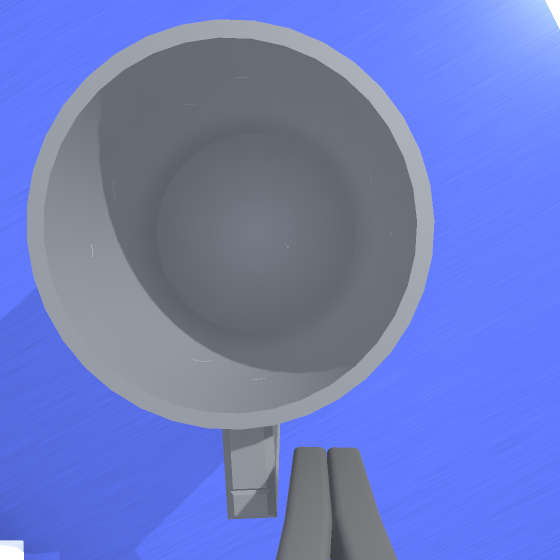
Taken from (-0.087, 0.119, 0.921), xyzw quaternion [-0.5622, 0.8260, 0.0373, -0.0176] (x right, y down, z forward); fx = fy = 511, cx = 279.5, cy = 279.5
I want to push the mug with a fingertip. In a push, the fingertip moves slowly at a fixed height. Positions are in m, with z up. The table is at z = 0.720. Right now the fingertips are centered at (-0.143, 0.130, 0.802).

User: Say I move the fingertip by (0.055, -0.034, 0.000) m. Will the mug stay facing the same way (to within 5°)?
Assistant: No

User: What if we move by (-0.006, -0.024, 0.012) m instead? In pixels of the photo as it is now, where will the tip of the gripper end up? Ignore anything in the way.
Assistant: (443, 487)

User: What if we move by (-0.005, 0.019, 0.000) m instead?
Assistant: (257, 517)
